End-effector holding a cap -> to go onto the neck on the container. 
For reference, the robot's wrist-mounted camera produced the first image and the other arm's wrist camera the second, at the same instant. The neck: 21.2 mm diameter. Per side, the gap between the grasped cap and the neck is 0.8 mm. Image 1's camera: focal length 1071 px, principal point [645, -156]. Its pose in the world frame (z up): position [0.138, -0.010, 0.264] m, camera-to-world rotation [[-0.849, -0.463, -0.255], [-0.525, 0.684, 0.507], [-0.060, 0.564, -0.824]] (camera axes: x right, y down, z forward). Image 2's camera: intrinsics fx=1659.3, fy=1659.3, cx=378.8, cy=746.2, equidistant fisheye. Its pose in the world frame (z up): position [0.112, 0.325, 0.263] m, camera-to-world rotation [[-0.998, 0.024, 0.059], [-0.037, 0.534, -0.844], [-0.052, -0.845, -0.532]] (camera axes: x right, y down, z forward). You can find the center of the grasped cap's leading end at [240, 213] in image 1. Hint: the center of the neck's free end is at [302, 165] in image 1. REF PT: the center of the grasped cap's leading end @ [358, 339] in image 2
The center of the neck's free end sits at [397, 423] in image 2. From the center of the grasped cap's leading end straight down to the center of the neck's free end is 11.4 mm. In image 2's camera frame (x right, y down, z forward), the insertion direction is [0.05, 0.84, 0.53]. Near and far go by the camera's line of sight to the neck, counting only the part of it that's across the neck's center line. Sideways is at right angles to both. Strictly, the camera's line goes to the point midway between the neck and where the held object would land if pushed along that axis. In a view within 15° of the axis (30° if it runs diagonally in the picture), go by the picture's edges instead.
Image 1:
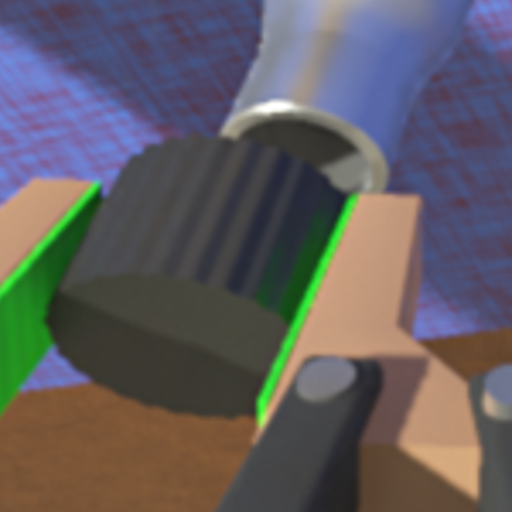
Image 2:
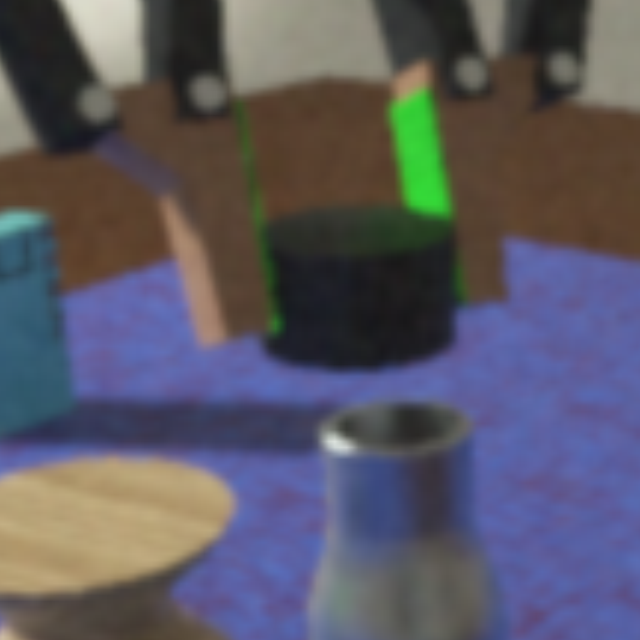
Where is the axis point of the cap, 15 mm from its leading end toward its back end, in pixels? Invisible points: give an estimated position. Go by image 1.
[187, 339]
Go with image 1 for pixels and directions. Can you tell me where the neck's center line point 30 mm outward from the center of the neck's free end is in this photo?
[206, 404]
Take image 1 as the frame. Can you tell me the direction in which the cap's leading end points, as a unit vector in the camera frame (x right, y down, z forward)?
[0.05, -0.58, 0.81]
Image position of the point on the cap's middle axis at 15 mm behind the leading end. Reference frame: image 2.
[354, 236]
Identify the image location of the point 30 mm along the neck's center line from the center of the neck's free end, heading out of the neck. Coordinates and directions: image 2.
[387, 216]
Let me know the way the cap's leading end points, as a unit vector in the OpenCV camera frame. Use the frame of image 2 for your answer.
[0.04, 0.84, 0.55]
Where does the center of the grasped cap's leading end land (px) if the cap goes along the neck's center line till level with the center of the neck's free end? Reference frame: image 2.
[363, 415]
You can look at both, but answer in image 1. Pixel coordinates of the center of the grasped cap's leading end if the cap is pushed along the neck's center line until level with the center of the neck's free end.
[274, 133]
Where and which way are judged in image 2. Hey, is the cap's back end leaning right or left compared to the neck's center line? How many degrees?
right, 0.9°
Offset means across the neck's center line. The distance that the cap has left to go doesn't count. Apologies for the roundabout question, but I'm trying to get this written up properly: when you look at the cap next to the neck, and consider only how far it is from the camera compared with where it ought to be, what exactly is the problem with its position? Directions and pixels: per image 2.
It's too far from the camera
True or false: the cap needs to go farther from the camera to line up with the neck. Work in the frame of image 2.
False
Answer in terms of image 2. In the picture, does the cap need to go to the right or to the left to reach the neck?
It needs to go to the right.
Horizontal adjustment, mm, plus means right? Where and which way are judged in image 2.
4.8 mm
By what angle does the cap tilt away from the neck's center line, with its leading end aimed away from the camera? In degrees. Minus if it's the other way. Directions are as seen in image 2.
+0.9
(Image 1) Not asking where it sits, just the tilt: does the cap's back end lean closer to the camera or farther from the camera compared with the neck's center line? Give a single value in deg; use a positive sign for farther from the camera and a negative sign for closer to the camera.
+1.0
